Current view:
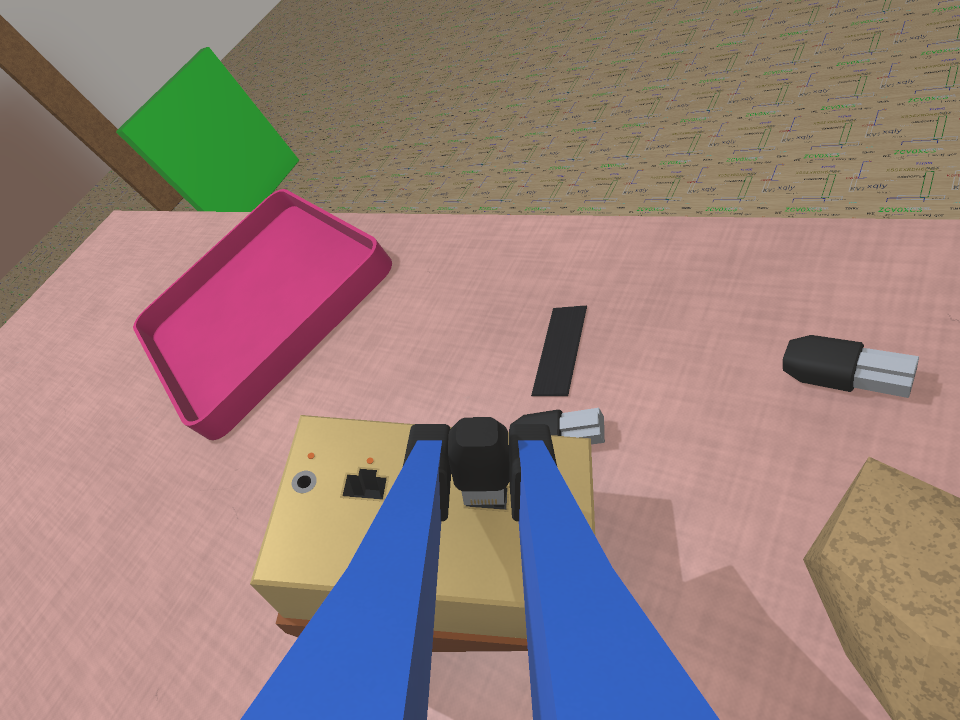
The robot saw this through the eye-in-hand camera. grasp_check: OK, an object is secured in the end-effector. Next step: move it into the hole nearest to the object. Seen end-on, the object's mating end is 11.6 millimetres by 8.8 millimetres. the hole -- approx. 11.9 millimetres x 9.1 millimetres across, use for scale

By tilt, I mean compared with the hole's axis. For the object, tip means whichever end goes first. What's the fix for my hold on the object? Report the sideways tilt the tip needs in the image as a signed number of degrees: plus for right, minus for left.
-5°

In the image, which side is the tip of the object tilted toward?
Right

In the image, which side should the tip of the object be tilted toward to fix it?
Left

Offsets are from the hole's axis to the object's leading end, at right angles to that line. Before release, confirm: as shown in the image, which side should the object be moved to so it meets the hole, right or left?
Right

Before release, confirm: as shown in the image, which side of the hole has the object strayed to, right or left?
Left

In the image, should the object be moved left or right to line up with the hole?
Right

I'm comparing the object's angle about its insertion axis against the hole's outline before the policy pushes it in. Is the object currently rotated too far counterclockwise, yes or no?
Yes.
